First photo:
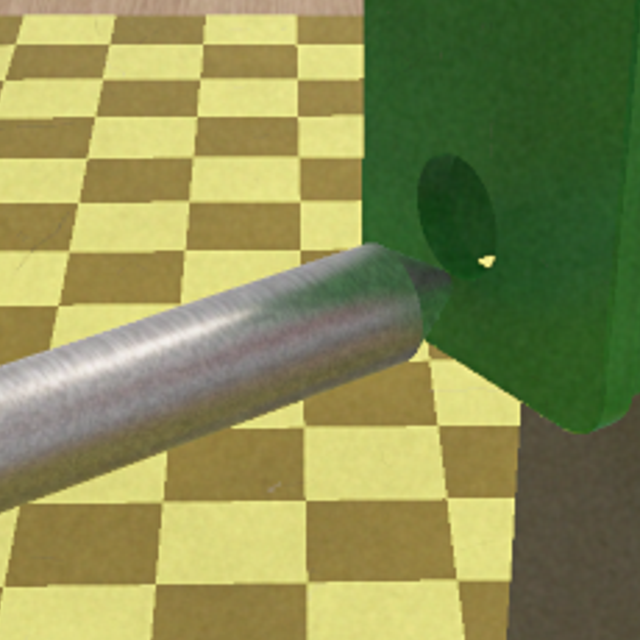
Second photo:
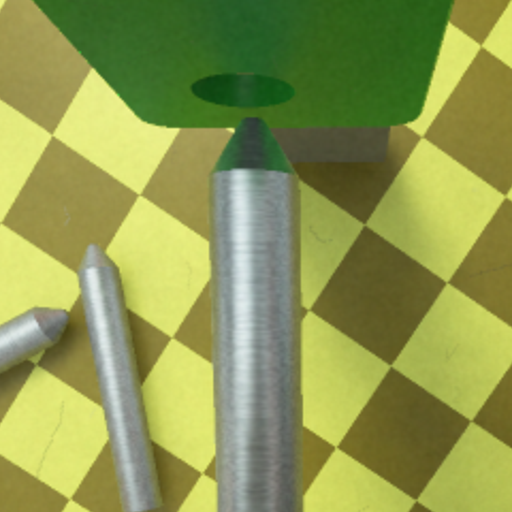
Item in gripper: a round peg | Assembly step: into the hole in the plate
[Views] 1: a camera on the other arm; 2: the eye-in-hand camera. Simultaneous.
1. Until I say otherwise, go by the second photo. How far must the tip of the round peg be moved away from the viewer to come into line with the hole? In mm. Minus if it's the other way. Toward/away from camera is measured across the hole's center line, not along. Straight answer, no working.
-6
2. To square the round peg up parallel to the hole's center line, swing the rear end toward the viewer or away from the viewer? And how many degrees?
1 degree toward
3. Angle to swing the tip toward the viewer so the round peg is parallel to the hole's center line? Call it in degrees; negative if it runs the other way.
-1
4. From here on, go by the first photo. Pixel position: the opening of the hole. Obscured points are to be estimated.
(456, 217)
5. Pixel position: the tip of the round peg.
(443, 282)
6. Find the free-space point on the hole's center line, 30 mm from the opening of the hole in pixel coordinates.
(200, 298)
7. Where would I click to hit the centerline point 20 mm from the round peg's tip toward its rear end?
(279, 341)
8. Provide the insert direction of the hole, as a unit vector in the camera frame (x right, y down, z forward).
[0.80, -0.36, 0.48]
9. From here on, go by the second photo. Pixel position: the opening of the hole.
(243, 91)
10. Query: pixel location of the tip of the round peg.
(252, 120)
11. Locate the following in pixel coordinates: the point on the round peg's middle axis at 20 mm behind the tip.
(255, 277)
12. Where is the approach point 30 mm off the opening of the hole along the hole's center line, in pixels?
(250, 339)
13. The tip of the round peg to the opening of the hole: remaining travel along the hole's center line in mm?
2 mm
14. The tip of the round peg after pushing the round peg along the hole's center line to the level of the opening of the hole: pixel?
(252, 108)
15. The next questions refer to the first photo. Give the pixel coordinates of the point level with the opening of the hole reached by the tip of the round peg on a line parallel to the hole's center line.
(455, 278)
